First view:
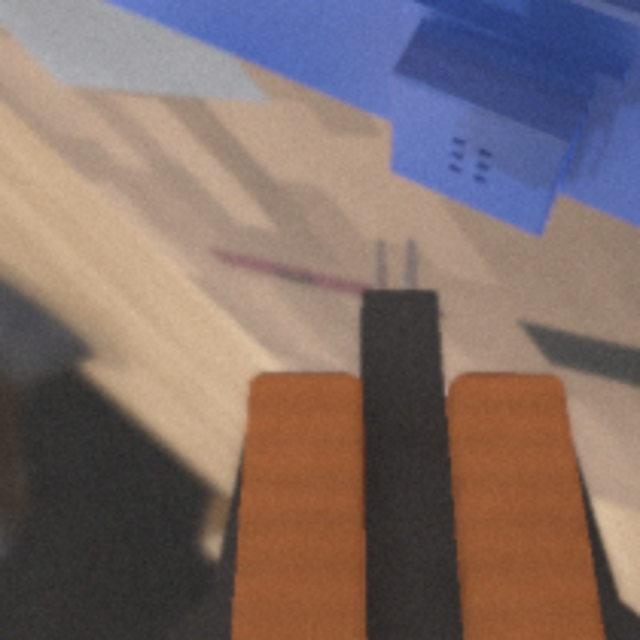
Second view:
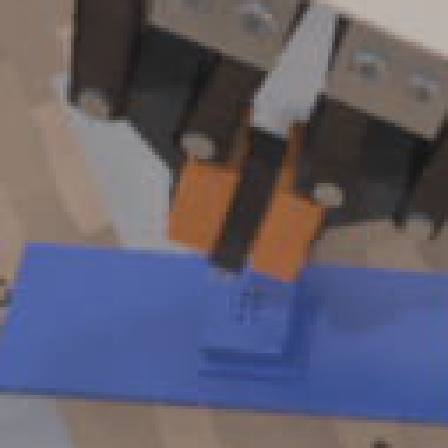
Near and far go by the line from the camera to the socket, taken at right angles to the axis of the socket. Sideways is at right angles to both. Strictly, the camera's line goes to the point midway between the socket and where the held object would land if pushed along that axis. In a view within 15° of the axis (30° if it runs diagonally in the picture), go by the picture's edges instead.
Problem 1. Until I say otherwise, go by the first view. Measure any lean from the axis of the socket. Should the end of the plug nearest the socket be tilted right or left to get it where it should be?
right

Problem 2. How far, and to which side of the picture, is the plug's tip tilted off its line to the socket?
25° to the left

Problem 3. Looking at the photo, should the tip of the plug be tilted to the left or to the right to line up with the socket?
To the right.

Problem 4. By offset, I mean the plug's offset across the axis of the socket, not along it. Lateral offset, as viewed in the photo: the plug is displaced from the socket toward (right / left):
Left

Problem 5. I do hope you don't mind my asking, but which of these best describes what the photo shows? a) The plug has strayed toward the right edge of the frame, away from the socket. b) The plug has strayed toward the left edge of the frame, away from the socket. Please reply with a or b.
b

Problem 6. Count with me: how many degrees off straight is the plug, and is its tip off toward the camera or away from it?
16 degrees, away from the camera.
